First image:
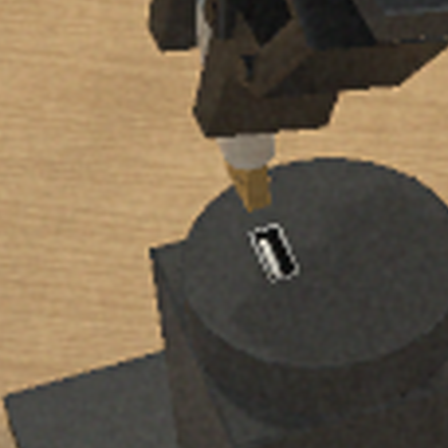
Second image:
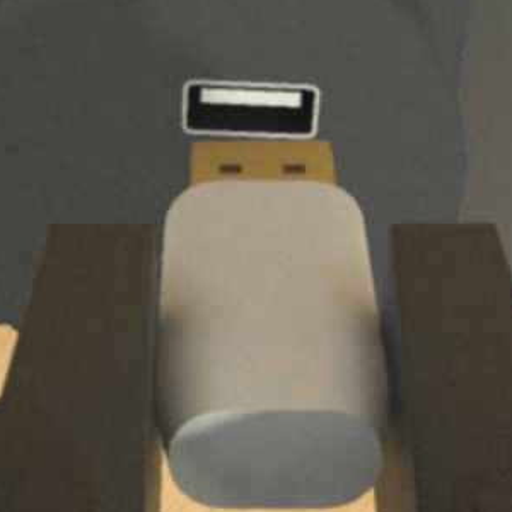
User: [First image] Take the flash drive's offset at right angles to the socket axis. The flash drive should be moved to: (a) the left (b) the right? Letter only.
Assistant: b

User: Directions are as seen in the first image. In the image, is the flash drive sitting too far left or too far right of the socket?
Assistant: Left

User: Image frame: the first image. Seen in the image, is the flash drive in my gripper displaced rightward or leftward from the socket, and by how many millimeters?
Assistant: Leftward, 3.5 mm

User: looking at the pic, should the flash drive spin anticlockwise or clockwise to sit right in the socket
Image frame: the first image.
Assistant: clockwise

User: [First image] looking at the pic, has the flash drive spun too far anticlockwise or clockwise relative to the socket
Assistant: anticlockwise
